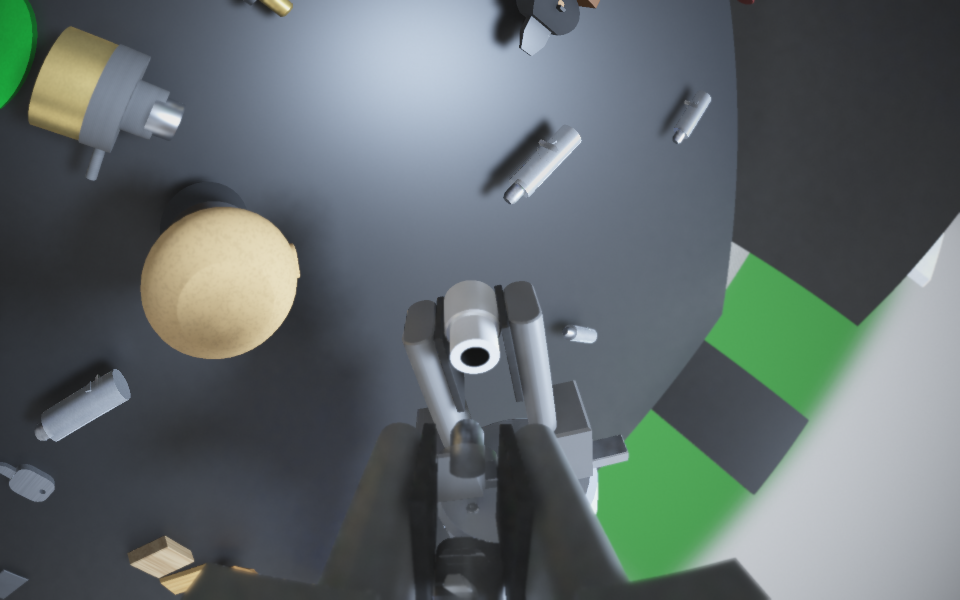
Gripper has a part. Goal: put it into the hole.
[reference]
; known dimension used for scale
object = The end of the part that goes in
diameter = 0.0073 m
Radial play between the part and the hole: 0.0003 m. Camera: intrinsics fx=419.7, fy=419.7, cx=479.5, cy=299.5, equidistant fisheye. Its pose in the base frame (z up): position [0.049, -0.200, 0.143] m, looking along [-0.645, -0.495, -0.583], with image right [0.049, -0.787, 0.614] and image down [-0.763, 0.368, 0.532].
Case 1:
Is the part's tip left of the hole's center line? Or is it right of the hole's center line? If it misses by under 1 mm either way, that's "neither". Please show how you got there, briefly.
Tip at [466, 425], hole at [475, 357]
Gap along the axis ≈ 22.8 mm
Pushed straight in, it lands at [462, 352]
Its miss has a component of 12.2 px left
Scale that way ≈ 3.83 px/mm
Offset = 12.2 / 3.83 = 3.2 mm
=> left
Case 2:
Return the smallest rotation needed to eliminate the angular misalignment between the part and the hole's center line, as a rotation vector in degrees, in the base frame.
[3, 1, -1]
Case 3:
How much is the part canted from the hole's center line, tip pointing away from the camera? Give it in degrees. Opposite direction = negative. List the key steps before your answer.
Tip at [466, 425]
30 mm back along its center line: [468, 555]
If it were straight, that would be at [475, 554]
The difference has a component of 0.8 px farther from the camera
At about 1.49 px/mm, that's 0.8 / 1.49 = 0.5 mm
Its rear end leans asin(0.5 / 30) = 1° that way, so its tip points closer to the camera
=> -1
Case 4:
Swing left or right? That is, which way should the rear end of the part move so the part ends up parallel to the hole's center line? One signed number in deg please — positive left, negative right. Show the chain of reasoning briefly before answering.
Tip at [466, 425]
30 mm back along its center line: [468, 555]
If it were straight, that would be at [475, 554]
The difference has a component of 7.4 px left
At about 5.46 px/mm, that's 7.4 / 5.46 = 1.4 mm
Its rear end leans asin(1.4 / 30) = 3° that way, so its tip points right
=> -3
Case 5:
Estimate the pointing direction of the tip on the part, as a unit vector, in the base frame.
[-0.01, -0.59, -0.80]
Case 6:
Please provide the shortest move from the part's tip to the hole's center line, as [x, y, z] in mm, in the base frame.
[-1.8, -2.7, 1.9]
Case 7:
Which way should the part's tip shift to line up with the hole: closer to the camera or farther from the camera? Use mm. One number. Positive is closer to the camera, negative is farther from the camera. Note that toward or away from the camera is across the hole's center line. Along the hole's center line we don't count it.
-2.0
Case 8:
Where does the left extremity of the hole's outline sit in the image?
[459, 358]
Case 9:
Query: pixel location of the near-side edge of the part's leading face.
[466, 418]
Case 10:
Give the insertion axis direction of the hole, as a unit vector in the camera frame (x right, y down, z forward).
[-0.07, -0.62, 0.78]
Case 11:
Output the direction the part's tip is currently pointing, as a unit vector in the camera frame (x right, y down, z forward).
[-0.03, -0.64, 0.77]
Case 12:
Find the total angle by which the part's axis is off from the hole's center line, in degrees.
3 degrees
